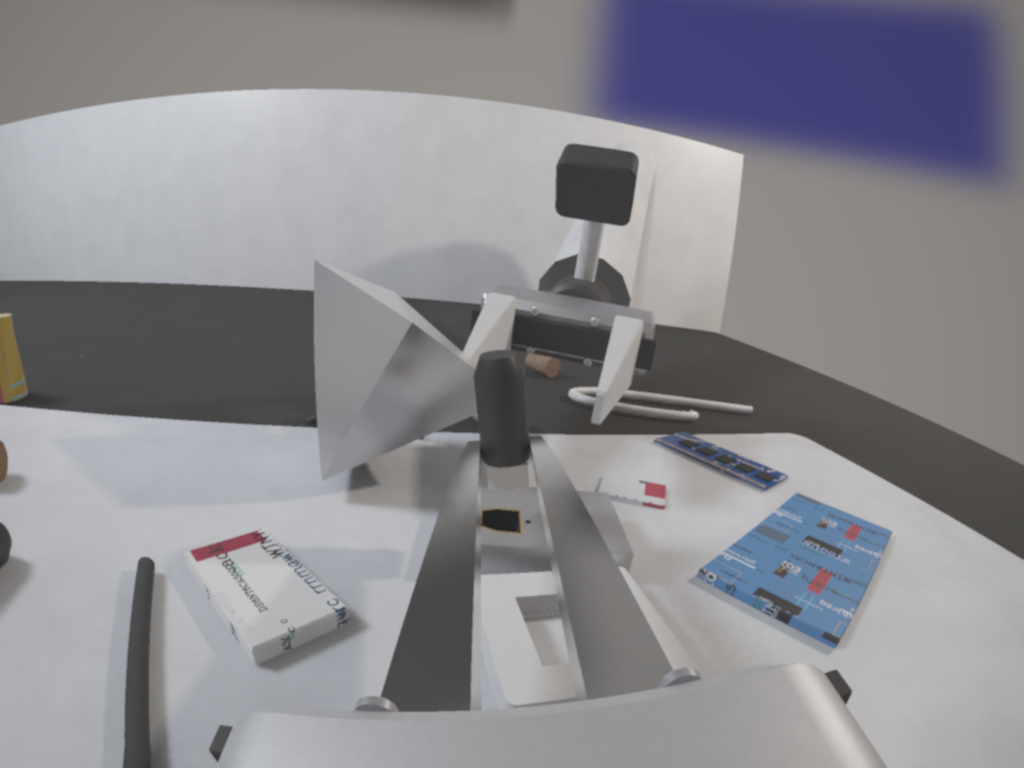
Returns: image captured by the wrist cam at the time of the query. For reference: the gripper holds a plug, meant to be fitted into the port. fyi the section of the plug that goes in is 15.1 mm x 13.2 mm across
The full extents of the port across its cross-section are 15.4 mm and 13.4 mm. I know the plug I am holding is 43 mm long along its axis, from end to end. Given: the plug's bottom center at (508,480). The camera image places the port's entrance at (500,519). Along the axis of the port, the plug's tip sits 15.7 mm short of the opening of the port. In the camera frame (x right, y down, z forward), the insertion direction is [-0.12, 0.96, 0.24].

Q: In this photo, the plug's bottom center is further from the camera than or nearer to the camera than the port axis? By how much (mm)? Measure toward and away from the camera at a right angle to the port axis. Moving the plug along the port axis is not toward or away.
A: 0 mm
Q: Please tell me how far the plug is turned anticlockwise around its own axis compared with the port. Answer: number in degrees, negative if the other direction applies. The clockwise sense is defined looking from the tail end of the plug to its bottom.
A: 1
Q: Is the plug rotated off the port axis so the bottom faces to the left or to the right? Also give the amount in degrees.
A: Right, 11°
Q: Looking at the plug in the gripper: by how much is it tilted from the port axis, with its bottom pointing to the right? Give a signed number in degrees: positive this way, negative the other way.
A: 11
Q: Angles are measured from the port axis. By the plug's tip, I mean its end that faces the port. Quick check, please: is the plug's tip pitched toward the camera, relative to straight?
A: No
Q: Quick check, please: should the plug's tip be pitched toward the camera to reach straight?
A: Yes
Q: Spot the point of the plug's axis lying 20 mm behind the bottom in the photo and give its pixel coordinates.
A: (503,425)
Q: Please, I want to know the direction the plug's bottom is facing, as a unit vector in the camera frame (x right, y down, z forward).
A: [0.07, 0.96, 0.27]
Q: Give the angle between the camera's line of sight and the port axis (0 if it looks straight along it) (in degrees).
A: 60°
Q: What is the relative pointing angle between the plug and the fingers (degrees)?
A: 90°
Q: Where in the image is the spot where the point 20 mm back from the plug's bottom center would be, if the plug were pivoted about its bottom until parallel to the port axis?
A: (515,424)
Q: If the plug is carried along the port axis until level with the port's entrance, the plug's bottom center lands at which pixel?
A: (503,520)
